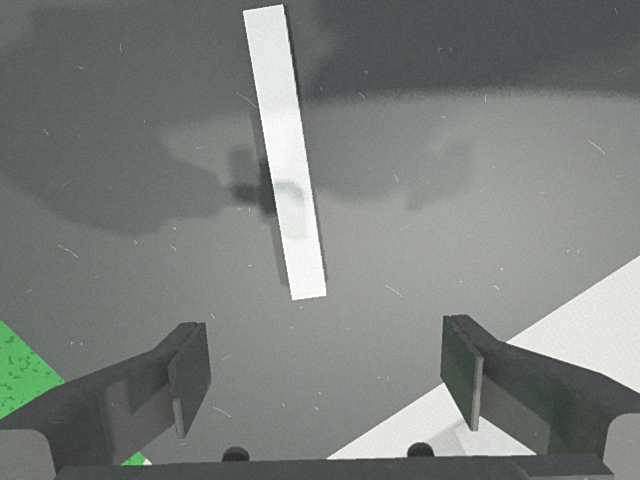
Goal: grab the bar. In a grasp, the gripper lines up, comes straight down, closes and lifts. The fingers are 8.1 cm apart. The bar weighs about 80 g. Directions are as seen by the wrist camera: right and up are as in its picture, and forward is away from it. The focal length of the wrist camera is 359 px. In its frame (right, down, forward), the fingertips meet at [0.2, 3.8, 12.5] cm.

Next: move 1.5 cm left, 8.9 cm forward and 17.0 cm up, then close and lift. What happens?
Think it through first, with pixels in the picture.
Open fingertips: [229, 21] and [365, 17]
Their height above the table: 1.6 cm
Way in: clear.
The fingers overlap it by 0.5 cm from their tips.
Width at the pads: 2.3 cm
Once gripped, the pads press on it head-on.
Weight: about 80 g
Center of mass: [289, 165], 8.3 cm horizontally from the middle of where it's gripped
The pads can hold that.
Answer: It's held firmly, and lifts cleanly.

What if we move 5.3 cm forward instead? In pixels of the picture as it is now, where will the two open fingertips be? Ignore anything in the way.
[242, 318] and [404, 314]

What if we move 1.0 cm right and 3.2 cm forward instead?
[254, 329] and [438, 324]

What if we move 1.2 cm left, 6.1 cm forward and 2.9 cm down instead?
[222, 370] and [378, 366]

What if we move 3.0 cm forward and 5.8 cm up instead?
[230, 197] and [417, 192]

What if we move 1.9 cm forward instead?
[223, 338] and [425, 332]

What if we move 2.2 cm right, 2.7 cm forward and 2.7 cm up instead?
[280, 268] and [472, 263]
